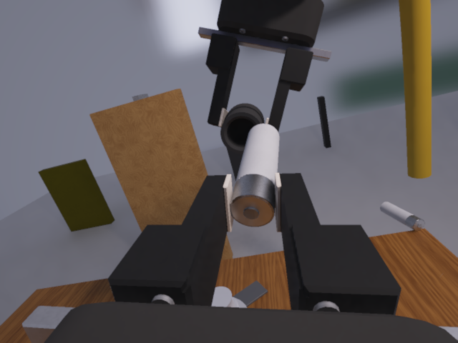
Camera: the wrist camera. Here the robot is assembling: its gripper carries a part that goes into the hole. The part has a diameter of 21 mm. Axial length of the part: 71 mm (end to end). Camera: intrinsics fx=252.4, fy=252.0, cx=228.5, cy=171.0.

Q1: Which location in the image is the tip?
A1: [263, 137]

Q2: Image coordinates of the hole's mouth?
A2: [241, 133]

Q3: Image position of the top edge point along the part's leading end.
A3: [264, 123]

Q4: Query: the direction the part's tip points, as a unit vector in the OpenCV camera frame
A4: [0.19, -0.59, 0.78]

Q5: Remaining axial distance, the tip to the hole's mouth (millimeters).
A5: Unclear from nearly end-on: probably 15 to 35 mm. A side view would settle it.

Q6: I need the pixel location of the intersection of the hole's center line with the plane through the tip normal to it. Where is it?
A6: [239, 140]

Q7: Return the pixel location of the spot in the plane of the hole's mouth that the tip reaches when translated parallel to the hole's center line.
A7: [263, 131]

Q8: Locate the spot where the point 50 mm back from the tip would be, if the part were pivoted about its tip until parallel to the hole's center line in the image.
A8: [264, 162]

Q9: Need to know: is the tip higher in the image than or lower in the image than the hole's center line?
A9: Higher

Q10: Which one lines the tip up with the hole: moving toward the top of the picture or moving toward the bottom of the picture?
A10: Down

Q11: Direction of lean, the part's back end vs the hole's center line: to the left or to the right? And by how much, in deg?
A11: Left, 4°

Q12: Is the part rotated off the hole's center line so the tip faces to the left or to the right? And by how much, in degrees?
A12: Right, 4°

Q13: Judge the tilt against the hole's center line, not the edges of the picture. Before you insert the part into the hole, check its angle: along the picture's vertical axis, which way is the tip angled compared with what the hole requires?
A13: Up

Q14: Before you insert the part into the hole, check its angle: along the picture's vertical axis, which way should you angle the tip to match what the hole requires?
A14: Down

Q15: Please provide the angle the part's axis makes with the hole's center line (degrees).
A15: 16°
